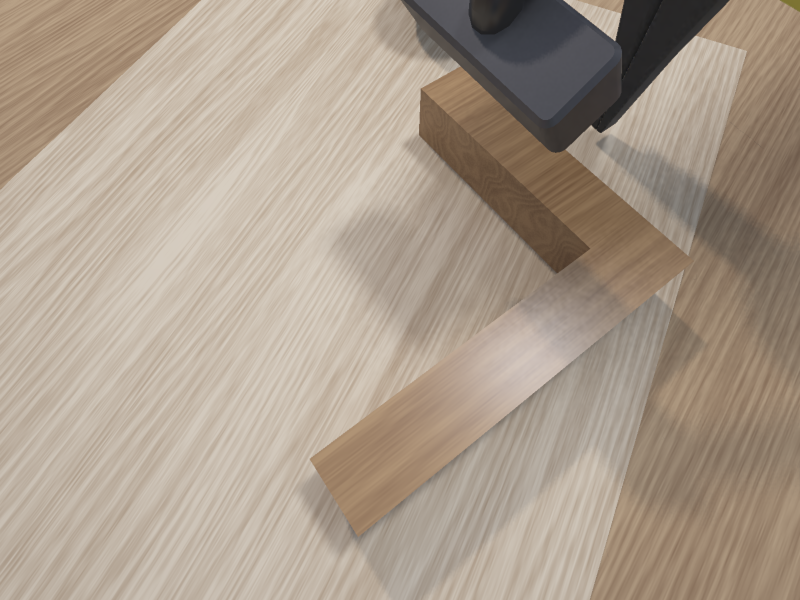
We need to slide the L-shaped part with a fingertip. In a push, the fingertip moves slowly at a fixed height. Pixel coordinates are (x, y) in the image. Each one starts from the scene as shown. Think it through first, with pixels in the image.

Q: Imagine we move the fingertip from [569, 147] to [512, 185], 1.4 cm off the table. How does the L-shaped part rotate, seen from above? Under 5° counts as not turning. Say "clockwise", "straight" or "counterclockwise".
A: Center of mass: [511, 273]
Looking along the push, its line passes 3.5 cm right of the center of mass.
Pushing on the right turns it counterclockwise.
Answer: counterclockwise

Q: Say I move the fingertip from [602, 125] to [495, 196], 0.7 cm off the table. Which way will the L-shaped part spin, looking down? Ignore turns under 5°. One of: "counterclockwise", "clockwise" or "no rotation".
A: Center of mass: [511, 273]
Looking along the push, its line passes 3.8 cm right of the center of mass.
Pushing on the right turns it counterclockwise.
Answer: counterclockwise
